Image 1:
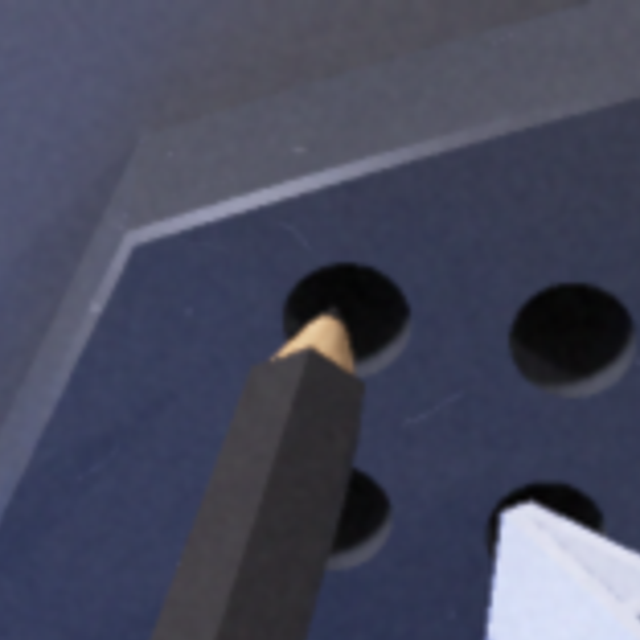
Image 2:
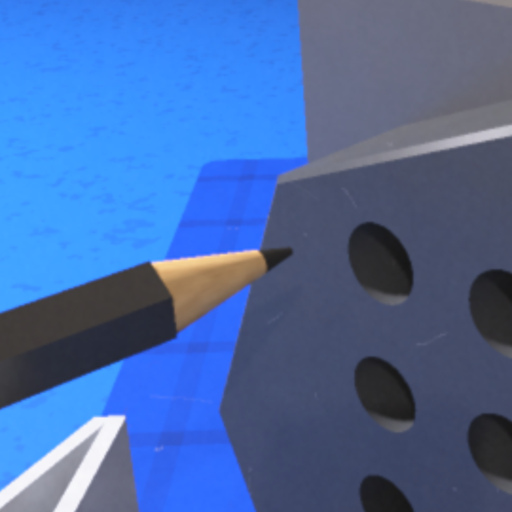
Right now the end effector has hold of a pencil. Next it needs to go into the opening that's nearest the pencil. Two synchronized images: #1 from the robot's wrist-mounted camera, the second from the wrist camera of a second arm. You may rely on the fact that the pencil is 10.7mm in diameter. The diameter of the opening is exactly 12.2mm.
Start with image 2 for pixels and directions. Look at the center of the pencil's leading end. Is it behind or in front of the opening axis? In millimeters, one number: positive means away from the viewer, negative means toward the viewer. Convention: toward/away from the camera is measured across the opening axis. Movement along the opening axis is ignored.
-3

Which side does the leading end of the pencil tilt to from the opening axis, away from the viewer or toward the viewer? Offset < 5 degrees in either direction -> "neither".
toward

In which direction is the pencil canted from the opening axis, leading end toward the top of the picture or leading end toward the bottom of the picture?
down

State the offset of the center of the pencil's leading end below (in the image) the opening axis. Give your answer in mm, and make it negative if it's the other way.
-7

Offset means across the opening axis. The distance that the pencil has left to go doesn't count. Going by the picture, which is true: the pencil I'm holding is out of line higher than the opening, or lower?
higher

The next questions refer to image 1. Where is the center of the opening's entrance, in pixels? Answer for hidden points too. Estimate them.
[346, 321]

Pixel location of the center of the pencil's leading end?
[334, 313]

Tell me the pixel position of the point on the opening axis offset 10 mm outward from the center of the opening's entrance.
[349, 365]

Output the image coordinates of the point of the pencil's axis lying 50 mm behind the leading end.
[246, 593]

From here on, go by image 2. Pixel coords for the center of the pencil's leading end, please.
[290, 250]

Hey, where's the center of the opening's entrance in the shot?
[379, 263]

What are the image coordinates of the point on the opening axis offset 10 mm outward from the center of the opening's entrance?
[328, 291]

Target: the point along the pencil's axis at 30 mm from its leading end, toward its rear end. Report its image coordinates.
[61, 336]

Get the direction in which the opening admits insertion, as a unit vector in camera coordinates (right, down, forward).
[0.65, -0.32, 0.69]

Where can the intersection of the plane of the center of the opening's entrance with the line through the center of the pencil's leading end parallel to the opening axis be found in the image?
[368, 213]

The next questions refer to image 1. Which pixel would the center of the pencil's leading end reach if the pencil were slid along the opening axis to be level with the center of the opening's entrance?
[331, 252]

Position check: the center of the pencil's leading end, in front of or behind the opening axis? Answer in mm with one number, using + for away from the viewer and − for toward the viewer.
-7

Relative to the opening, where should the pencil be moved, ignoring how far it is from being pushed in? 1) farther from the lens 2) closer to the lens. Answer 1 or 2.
1
